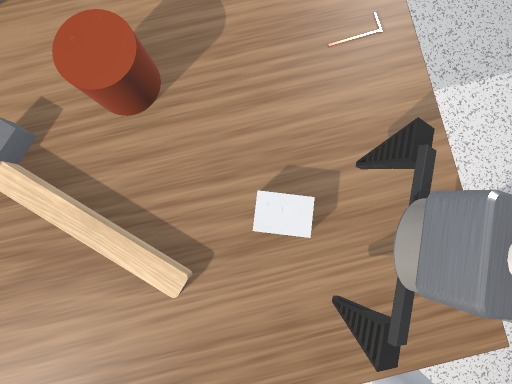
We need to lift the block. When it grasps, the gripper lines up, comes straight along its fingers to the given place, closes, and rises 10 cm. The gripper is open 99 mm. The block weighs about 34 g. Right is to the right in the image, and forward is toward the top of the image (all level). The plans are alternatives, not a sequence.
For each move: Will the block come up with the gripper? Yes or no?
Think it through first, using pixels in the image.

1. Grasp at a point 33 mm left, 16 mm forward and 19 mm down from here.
Open fingertips: (289, 269) and (311, 153)
Their height above the table: 15 mm
Way in: clear.
The fingers overlap it by 14 mm from their tips.
Width at the pads: 33 mm
Once gripped, the pads press on it head-on.
Weight: about 34 g
Center of mass: (282, 214)
The pads can hold that.
Answer: Yes

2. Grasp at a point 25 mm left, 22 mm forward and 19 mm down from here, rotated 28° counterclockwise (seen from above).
Open fingertips: (292, 148) and (327, 261)
Their height above the table: 15 mm
Way in: clear.
The fingers overlap it by 10 mm from their tips.
They only catch its edge, so the first finger pushes it aside.
Answer: No

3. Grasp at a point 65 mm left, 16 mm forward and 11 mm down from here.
Open fingertips: (249, 270) and (274, 150)
Their height above the table: 23 mm
Way in: clear.
The fingers overlap it by 5 mm from their tips.
Width at the pads: 32 mm
Once gripped, the pads press on it about 5° from head-on.
Weight: about 34 g
Center of mass: (282, 214)
The pads can hold that.
Answer: Yes

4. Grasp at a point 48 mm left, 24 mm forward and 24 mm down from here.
Open fingertips: (270, 258) and (293, 144)
Their height above the table: 10 mm
Way in: clear.
The fingers overlap it by 20 mm from their tips.
Width at the pads: 32 mm
Once gripped, the pads press on it head-on.
Weight: about 34 g
Center of mass: (282, 214)
The pads can hold that.
Answer: Yes

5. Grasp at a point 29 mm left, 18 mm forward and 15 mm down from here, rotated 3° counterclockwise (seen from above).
Open fingertips: (298, 268) and (314, 149)
Their height above the table: 19 mm
Way in: clear.
The fingers overlap it by 8 mm from their tips.
Width at the pads: 33 mm
Once gripped, the pads press on it head-on.
Weight: about 34 g
Center of mass: (282, 214)
The pads can hold that.
Answer: Yes
